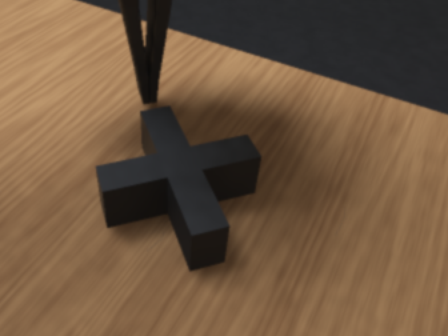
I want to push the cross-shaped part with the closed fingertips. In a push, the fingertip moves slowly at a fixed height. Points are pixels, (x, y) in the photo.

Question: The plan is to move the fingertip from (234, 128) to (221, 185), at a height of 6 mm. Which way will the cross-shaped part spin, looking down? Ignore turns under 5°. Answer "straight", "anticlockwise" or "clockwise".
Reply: clockwise
